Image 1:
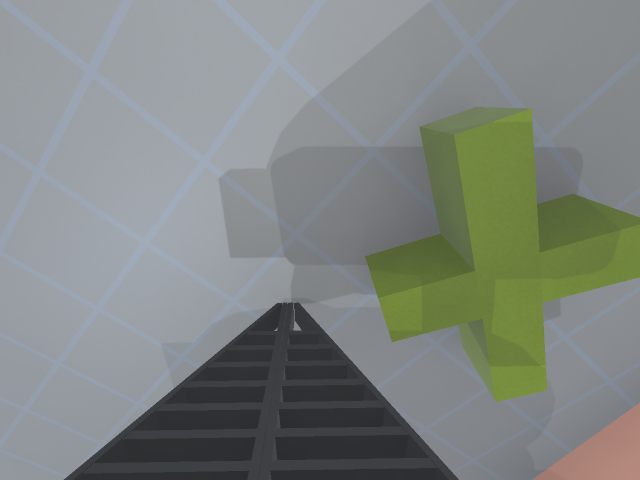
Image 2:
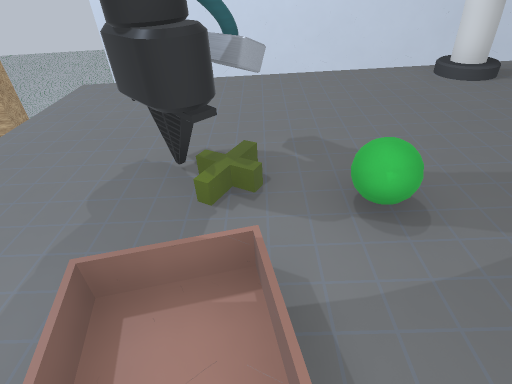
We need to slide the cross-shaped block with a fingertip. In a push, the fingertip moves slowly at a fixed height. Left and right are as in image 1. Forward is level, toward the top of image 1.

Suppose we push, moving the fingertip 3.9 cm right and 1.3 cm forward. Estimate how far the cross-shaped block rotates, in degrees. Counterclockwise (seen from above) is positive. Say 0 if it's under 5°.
0
